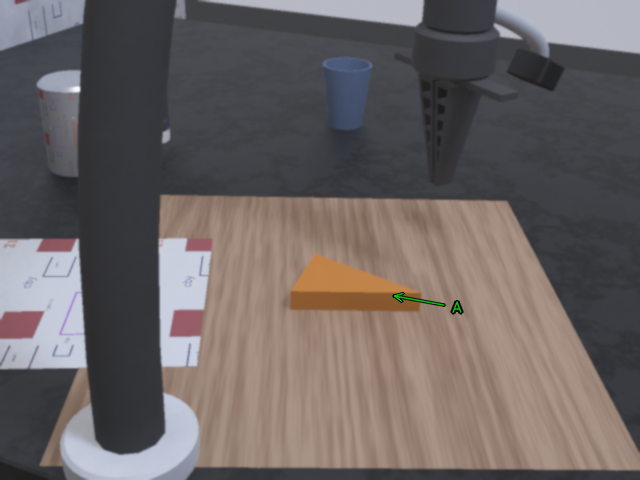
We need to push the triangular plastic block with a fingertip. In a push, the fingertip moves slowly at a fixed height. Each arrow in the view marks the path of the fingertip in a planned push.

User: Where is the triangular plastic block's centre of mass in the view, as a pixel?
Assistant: [341, 287]
